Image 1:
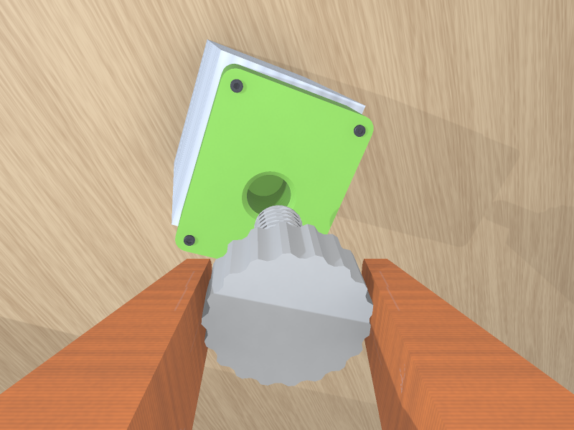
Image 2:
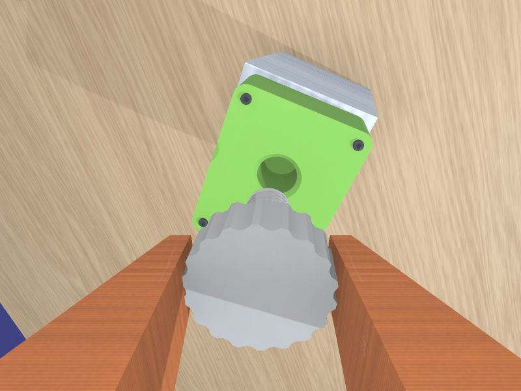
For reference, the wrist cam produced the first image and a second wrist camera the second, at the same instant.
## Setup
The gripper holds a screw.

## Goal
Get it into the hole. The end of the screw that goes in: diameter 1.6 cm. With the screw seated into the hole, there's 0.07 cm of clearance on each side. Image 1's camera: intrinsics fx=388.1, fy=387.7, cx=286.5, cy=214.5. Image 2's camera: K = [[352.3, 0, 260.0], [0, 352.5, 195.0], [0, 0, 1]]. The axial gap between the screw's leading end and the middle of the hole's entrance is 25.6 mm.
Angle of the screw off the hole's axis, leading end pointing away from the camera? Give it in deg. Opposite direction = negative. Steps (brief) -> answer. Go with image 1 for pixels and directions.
If it were straight, the screw would be seen about 27° from end-on
It's seen about 29° from end-on
Its tail end leans 29 - 27 = 2° further from the camera, so its leading end points nearer to the camera
So: -2

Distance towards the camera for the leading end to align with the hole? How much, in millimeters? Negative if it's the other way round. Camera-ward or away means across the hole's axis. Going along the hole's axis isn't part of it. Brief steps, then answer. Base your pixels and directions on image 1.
Image 1: leading end at (278, 225), hole at (269, 197)
Image 2: leading end at (268, 206), hole at (276, 177)
Let g be the gap along the axis, d the offset away from image 1's camera, and s the offset to the right in image 1
s ≈ 0.3 mm
In image 1 it looks 9.6 mm out along the axis: 0.39 g + 0.92 d = 9.6
In image 2 it looks 11.0 mm out along the axis: 0.42 g - 0.82 d + 0.38 s = 11.0
Solving: g = 25.3 mm, d = -0.3 mm
So: -0.3

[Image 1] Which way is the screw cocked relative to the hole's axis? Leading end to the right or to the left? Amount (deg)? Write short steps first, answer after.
Leading end at (278, 225)
30 mm back along its center line: (284, 280)
If it were straight, that would be at (292, 276)
The difference has a component of 8.7 px to the left
At about 3.84 px/mm, that's 8.7 / 3.84 = 2.3 mm
Its tail end leans asin(2.3 / 30) = 4° that way, so its leading end points to the right
So: right, 4°
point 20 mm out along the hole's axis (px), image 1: (275, 219)
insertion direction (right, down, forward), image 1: [-0.14, -0.41, 0.90]
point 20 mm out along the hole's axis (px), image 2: (270, 198)
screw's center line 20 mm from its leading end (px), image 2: (265, 235)
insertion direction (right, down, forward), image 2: [0.14, -0.45, 0.88]
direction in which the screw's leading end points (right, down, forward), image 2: [0.07, -0.42, 0.90]
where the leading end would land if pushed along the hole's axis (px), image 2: (275, 178)
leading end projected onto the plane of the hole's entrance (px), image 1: (270, 196)
